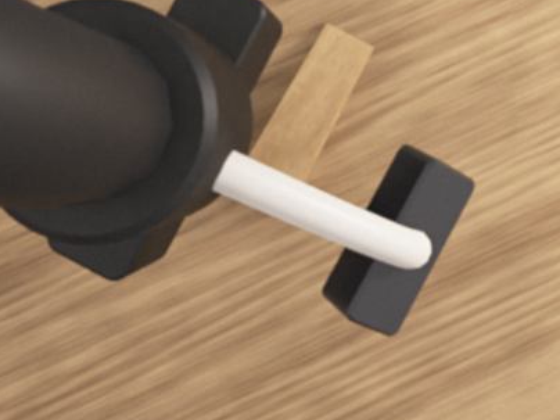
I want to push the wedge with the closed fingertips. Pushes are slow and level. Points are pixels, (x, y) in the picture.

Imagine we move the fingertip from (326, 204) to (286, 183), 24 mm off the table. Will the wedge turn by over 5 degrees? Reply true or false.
true
